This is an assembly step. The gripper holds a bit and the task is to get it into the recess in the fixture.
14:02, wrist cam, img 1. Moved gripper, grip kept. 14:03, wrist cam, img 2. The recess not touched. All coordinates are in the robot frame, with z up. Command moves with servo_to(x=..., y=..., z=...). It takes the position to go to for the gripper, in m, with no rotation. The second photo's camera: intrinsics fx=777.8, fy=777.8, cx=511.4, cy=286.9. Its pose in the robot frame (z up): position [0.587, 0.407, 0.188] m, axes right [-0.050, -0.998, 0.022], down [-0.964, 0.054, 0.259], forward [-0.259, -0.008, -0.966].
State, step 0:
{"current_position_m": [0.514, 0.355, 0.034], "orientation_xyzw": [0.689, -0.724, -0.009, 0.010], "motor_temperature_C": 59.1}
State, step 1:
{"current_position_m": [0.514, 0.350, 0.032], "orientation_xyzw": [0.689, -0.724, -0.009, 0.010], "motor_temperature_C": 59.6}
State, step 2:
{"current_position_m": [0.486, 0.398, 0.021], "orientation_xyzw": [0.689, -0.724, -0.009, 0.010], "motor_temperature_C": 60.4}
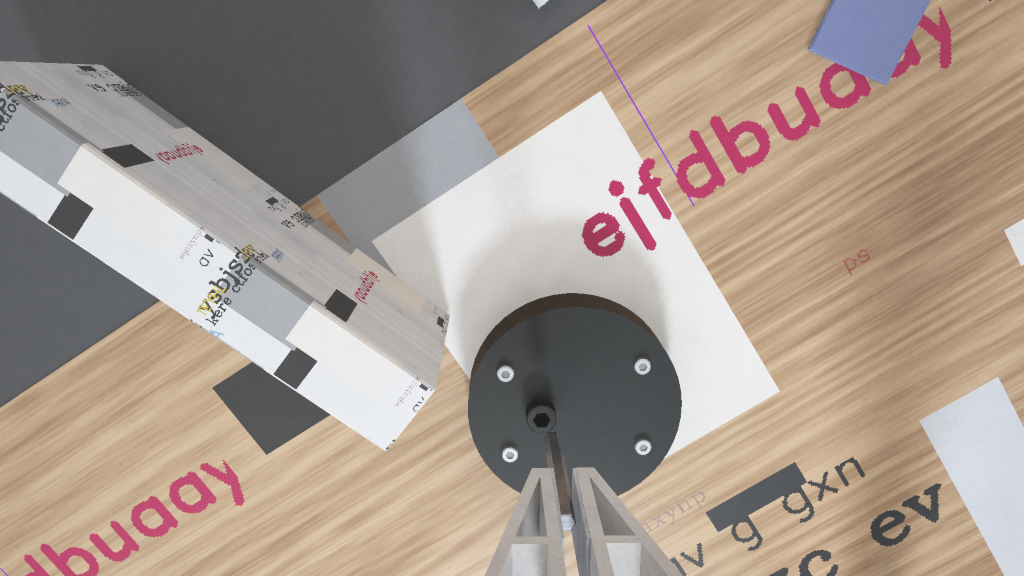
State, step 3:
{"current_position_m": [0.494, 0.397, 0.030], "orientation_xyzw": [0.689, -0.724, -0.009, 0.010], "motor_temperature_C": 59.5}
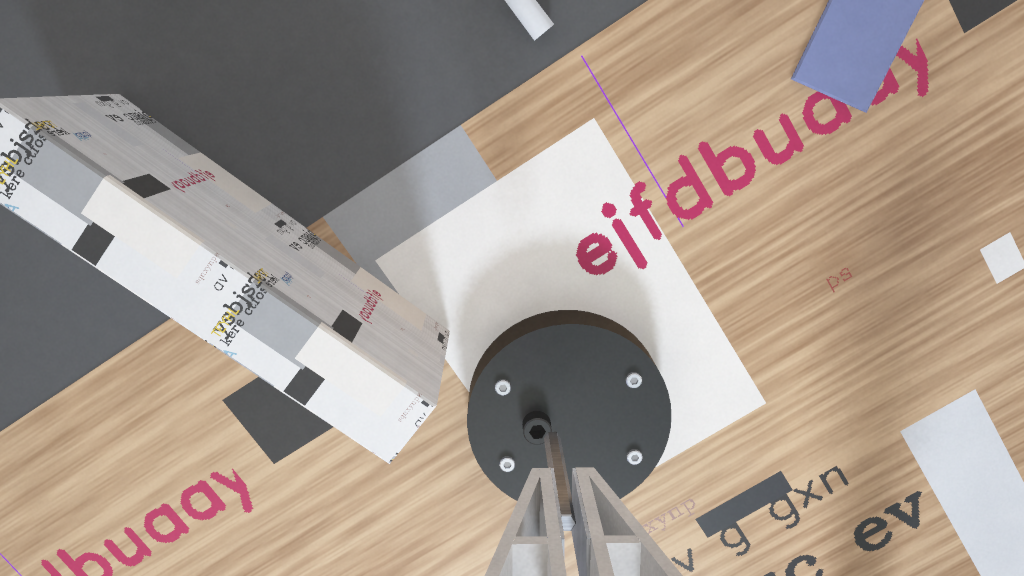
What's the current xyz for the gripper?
[0.494, 0.397, 0.030]

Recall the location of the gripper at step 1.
[0.514, 0.350, 0.032]

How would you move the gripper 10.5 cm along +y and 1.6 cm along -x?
servo_to(x=0.478, y=0.502, z=0.030)
